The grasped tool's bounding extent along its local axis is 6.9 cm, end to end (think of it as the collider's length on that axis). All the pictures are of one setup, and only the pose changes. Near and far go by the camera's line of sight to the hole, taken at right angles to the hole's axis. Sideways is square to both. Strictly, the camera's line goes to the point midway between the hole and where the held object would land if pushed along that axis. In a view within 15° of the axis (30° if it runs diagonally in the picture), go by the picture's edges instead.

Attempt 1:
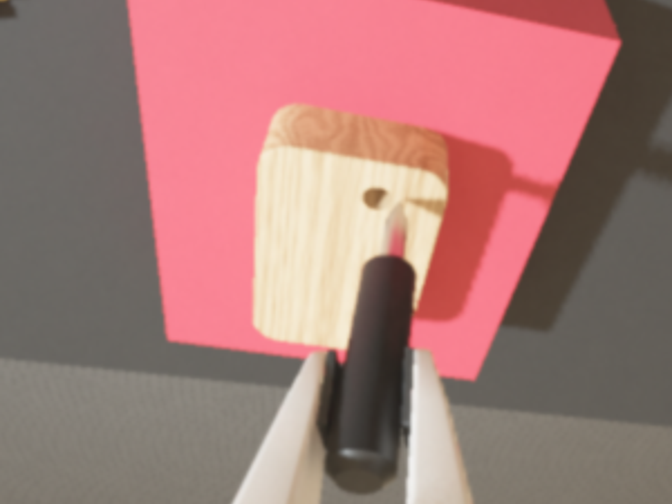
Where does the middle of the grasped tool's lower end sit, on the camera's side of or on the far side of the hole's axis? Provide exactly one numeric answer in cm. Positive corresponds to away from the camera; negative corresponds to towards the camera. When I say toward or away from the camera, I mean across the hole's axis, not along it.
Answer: -0.10

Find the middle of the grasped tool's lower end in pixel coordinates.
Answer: (399, 201)

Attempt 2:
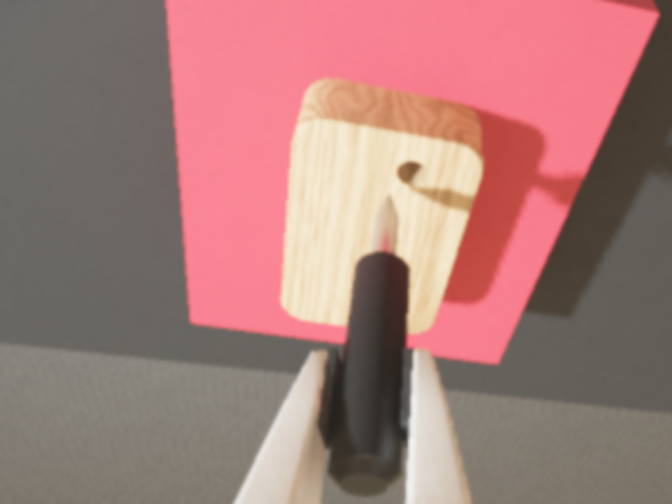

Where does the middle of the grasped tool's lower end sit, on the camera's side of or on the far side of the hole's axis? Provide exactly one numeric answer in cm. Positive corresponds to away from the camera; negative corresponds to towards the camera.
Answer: +0.30

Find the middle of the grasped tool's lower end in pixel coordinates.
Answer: (389, 194)

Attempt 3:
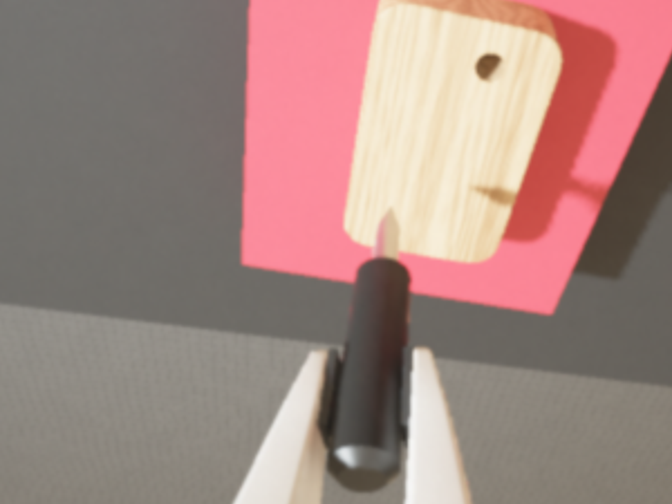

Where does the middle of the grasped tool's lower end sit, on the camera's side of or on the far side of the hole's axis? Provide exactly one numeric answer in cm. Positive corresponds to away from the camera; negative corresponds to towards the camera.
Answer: +2.50

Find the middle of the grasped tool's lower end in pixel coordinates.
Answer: (390, 207)

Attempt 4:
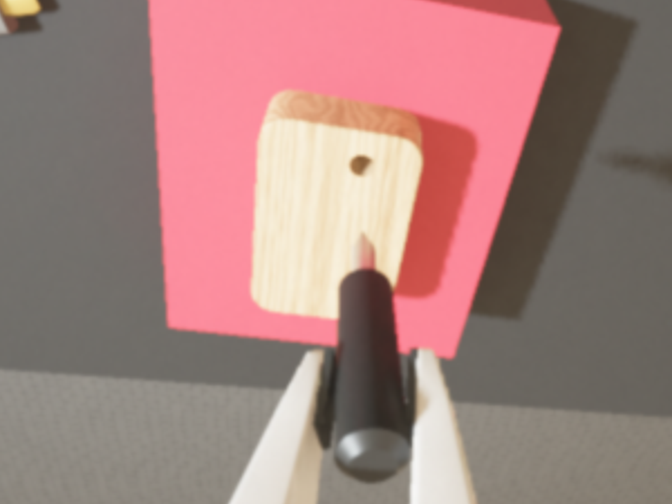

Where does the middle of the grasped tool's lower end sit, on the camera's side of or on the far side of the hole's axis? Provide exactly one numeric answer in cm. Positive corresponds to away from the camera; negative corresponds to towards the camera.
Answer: +0.05

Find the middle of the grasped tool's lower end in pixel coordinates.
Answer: (362, 232)

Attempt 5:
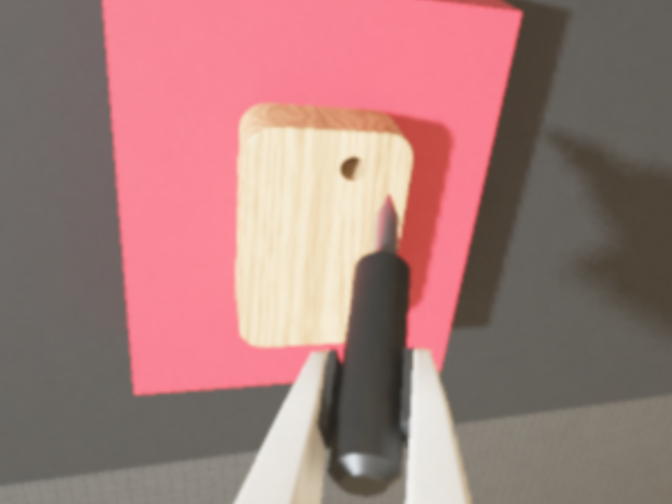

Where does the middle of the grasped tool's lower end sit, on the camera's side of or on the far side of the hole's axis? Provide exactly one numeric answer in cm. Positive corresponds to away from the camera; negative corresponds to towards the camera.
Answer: -0.33

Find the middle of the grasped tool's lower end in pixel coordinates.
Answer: (389, 194)

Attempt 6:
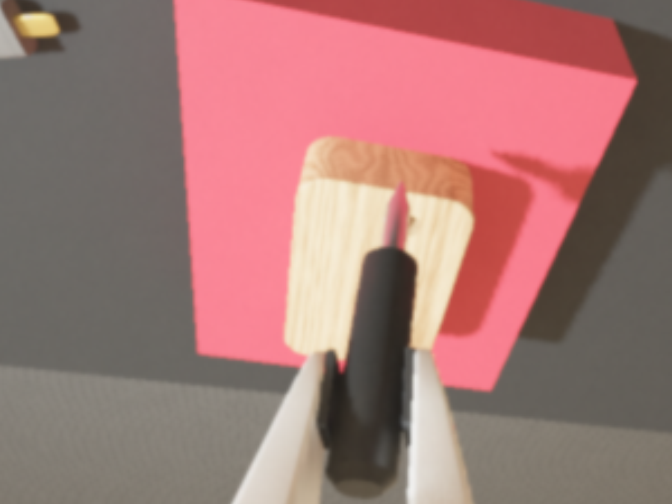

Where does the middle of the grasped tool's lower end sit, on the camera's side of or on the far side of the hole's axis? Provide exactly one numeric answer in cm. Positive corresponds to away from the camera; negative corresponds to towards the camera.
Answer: -1.64

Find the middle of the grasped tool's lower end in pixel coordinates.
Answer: (401, 182)
